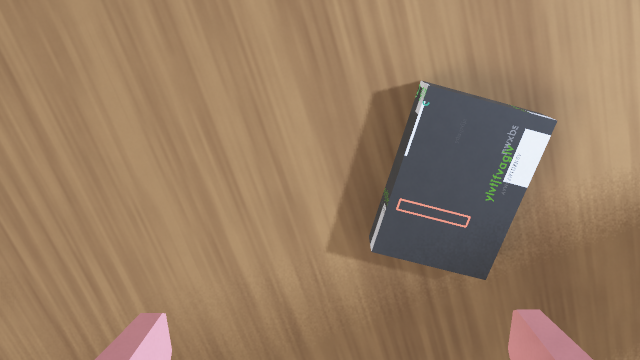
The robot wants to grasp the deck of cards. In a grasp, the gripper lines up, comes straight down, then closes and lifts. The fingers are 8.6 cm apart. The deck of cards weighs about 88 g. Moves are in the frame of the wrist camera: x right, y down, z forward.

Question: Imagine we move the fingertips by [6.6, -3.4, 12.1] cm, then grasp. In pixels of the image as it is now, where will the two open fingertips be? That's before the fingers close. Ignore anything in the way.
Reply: [373, 189] and [539, 186]

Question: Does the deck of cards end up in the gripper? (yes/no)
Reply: yes
